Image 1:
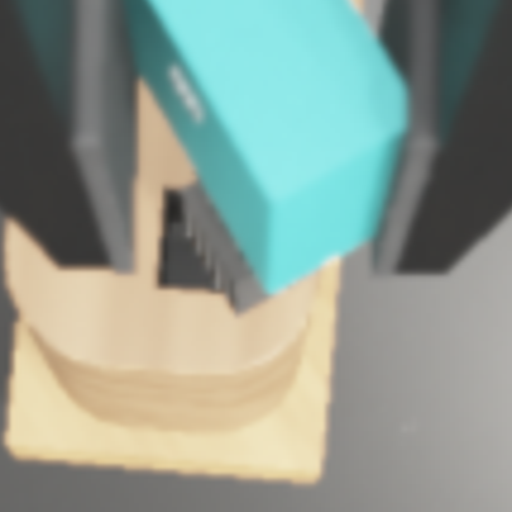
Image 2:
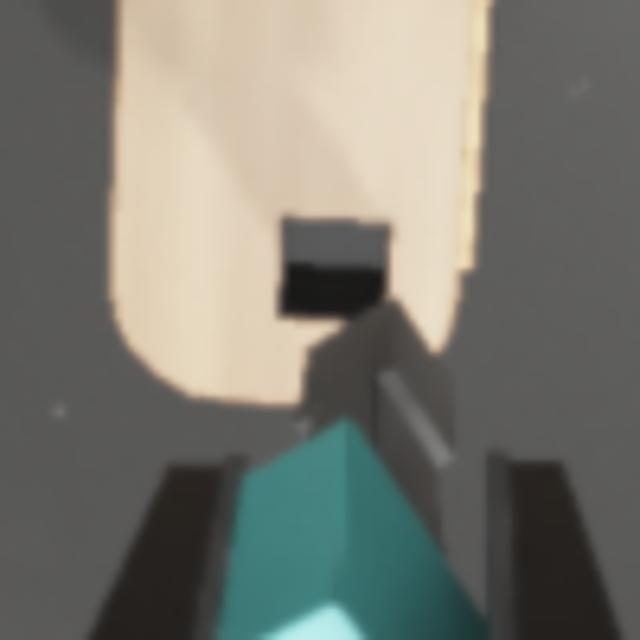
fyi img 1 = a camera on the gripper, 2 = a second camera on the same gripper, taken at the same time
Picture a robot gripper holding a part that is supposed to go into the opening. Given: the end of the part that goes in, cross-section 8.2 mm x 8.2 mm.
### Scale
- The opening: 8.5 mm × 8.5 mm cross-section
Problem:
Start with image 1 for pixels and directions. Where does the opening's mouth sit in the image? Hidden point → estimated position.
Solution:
(210, 241)

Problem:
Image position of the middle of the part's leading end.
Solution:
(254, 254)

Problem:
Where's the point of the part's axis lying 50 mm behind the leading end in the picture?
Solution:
(257, 64)

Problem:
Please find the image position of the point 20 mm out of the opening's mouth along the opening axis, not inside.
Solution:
(209, 183)

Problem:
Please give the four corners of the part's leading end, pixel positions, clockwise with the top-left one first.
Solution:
(198, 239), (269, 198), (310, 268), (239, 309)

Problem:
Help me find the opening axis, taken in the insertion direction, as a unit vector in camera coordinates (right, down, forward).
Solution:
[0.00, 0.01, 1.00]

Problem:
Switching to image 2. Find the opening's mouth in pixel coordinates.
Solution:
(333, 271)

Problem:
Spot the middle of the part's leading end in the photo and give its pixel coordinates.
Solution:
(379, 355)

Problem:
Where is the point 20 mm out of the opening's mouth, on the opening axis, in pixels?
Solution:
(327, 369)

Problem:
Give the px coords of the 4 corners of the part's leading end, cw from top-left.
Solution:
(319, 342), (393, 299), (439, 369), (365, 411)

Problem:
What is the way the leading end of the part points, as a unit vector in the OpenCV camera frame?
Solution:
[0.02, -0.26, 0.97]

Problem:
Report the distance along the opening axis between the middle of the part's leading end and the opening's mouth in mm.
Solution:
9.9 mm

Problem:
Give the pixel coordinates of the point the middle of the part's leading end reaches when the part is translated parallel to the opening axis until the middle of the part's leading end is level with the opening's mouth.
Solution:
(380, 308)

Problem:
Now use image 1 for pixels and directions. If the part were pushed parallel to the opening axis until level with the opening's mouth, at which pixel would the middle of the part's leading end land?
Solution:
(252, 278)

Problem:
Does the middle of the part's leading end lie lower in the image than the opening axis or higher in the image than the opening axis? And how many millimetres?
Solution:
lower, 3.3 mm

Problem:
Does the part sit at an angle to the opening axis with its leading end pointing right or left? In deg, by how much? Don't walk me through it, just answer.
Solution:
right, 1°

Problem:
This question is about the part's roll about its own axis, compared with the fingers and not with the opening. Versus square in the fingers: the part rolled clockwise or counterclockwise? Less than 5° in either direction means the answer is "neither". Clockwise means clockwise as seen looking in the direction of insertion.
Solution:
counterclockwise

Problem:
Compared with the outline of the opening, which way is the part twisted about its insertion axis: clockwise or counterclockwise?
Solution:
It's twisted counterclockwise.

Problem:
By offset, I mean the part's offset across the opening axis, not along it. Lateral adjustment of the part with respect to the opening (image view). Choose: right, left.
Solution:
Left

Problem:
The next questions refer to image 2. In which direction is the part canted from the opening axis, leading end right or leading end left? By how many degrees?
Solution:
right, 1°

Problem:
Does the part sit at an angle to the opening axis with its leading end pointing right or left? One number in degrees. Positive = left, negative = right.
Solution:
-1
